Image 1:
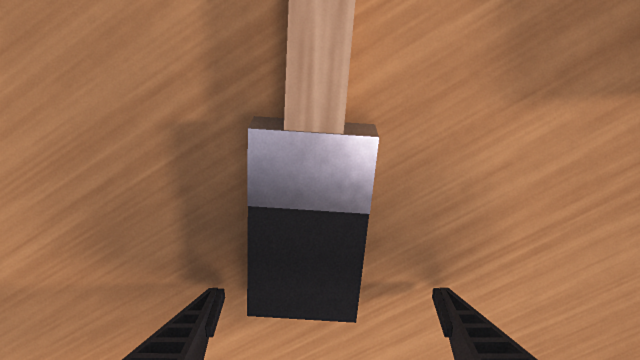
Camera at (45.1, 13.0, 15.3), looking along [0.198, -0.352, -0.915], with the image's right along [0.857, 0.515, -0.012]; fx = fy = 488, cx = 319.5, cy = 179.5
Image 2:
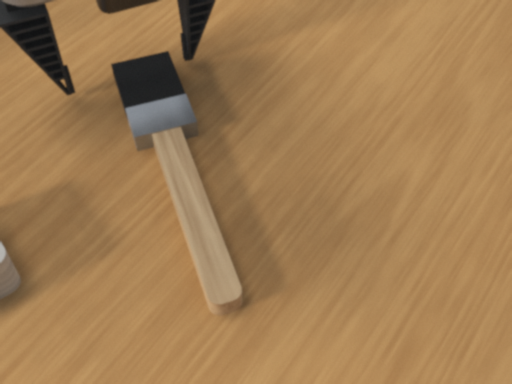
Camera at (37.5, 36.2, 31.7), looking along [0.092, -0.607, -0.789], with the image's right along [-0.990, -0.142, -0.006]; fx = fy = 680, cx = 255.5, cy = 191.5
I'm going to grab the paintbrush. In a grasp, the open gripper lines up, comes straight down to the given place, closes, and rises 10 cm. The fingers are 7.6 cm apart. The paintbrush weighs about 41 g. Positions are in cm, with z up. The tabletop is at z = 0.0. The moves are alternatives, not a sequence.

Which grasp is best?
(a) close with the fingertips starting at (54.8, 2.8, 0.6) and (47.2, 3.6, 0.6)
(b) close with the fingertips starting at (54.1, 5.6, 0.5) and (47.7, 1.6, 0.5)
(b)

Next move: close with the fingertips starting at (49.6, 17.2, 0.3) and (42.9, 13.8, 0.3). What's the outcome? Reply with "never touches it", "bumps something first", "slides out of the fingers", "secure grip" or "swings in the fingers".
secure grip
